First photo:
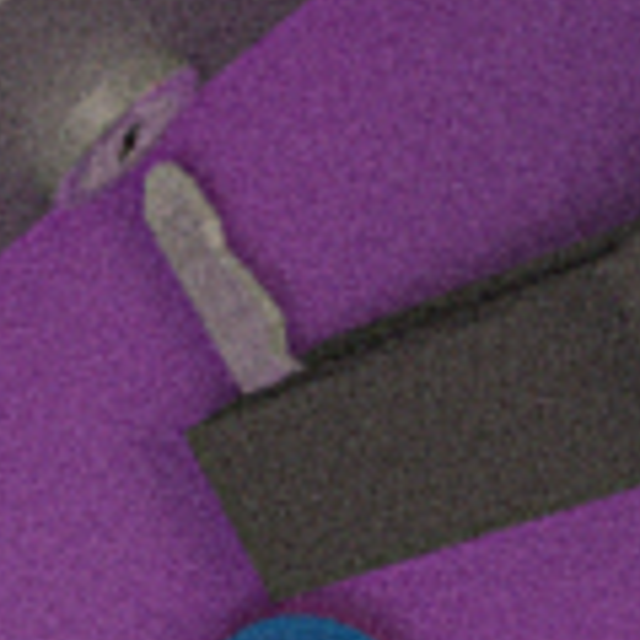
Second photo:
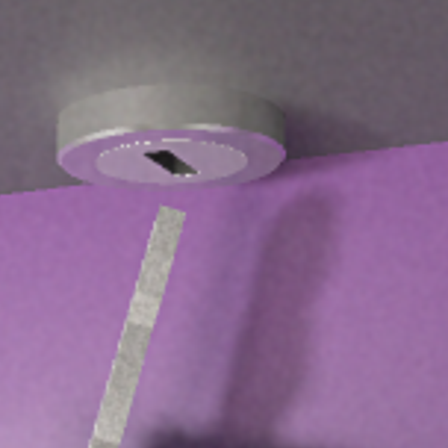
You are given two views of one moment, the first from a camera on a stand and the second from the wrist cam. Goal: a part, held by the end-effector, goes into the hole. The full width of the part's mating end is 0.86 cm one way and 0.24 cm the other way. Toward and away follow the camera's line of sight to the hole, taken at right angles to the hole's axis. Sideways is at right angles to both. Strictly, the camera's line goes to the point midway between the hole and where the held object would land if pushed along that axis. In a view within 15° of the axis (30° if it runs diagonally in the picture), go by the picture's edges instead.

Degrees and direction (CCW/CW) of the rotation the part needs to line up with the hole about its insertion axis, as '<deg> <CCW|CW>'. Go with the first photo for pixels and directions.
26 CCW
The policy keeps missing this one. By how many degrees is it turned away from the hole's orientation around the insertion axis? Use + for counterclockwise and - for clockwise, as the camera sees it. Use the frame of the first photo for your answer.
-26°
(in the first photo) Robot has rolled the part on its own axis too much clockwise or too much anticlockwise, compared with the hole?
clockwise
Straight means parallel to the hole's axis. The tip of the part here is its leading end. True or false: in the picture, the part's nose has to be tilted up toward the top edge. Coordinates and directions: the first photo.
False
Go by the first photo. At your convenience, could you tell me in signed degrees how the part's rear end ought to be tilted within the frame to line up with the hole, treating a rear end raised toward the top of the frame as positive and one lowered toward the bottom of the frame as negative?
+16°
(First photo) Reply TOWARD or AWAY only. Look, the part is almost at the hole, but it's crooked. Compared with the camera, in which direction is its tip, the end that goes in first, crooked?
AWAY
